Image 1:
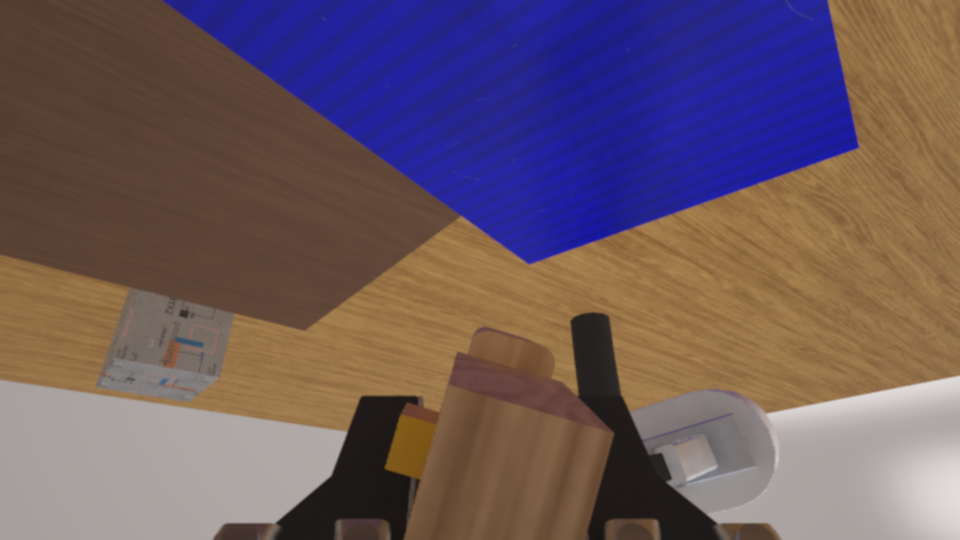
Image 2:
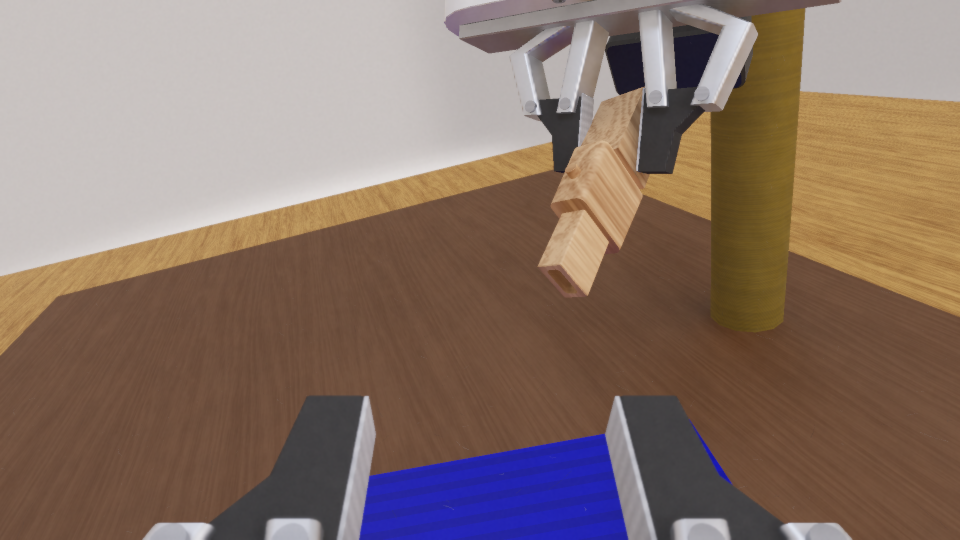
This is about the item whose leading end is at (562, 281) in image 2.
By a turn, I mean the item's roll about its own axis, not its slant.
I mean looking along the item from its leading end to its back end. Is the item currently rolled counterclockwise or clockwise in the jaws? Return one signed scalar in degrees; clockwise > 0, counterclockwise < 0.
-16

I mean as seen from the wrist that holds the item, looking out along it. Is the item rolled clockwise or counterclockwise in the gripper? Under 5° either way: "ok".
Clockwise
